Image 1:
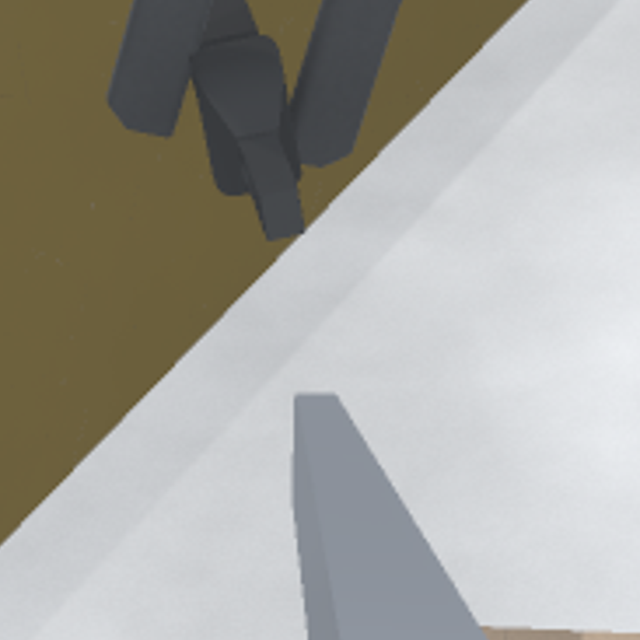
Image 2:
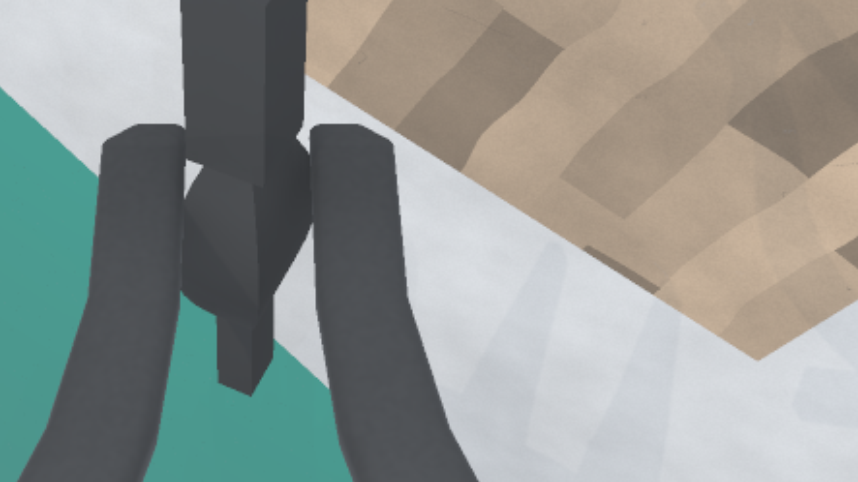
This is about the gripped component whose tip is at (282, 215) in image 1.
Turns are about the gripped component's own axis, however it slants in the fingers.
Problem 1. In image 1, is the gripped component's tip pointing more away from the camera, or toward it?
toward
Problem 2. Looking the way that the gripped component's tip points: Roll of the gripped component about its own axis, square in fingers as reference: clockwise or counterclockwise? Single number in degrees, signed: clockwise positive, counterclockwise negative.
26
